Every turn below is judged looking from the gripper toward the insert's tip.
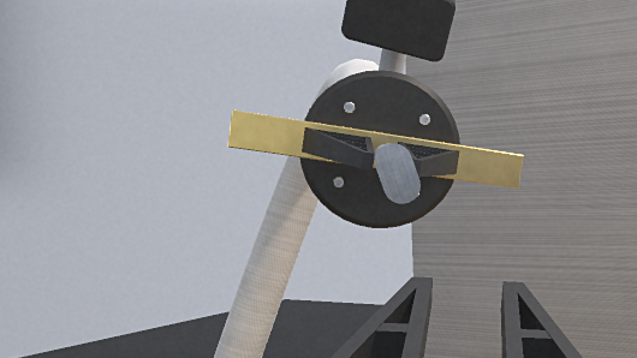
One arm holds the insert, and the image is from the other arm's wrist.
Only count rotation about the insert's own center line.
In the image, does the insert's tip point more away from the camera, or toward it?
Toward
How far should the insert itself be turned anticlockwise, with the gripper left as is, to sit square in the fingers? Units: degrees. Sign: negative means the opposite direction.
+27.2
